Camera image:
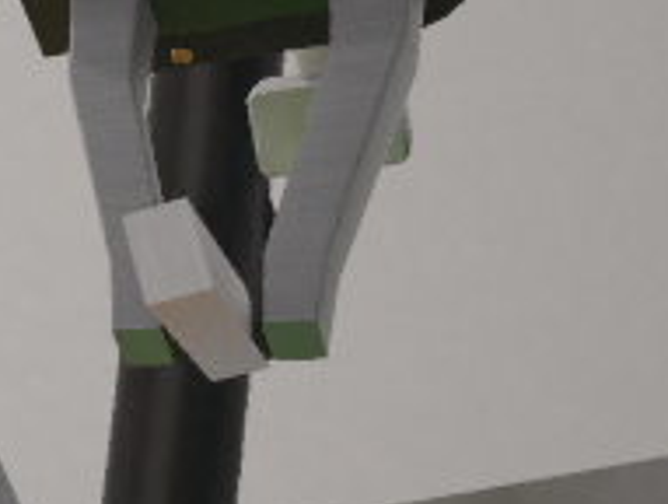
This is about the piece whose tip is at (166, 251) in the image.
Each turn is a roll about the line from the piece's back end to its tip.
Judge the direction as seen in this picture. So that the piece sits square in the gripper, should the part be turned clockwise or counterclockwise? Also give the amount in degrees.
clockwise, 13 deg
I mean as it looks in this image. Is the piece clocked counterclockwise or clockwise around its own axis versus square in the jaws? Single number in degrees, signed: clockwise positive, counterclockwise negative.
-13
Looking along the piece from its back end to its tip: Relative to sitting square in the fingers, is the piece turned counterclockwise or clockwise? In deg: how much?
clockwise, 13 deg
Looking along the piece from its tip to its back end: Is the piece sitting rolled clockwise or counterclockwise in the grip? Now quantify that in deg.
counterclockwise, 13 deg
